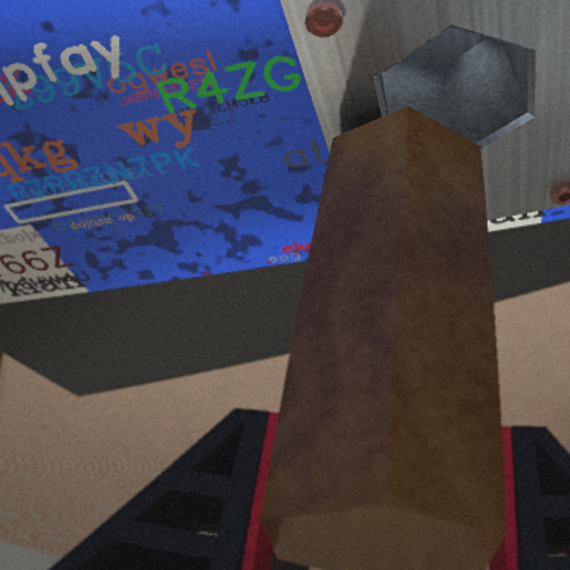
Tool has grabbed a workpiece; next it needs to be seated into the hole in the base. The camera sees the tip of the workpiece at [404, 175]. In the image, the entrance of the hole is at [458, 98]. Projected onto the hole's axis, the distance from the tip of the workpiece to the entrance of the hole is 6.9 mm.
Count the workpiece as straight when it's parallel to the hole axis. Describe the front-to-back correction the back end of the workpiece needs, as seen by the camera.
Leaning away from the camera
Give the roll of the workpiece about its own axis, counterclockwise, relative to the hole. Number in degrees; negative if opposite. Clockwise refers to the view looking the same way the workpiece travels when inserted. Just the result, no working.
-10.6
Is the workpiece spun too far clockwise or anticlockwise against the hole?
clockwise
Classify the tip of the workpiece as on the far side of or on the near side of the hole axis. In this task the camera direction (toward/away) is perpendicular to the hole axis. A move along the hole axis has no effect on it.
Far side
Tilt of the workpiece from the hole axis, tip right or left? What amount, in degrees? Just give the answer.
Right, 7.2°
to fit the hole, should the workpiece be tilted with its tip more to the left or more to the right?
left
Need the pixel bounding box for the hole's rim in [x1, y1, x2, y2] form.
[381, 33, 529, 152]
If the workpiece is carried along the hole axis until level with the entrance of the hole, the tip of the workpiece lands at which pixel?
[399, 147]
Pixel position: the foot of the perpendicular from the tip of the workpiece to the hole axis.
[466, 125]
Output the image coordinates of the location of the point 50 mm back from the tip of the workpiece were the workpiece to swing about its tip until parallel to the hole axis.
[450, 454]
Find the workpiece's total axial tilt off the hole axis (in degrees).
13.4°
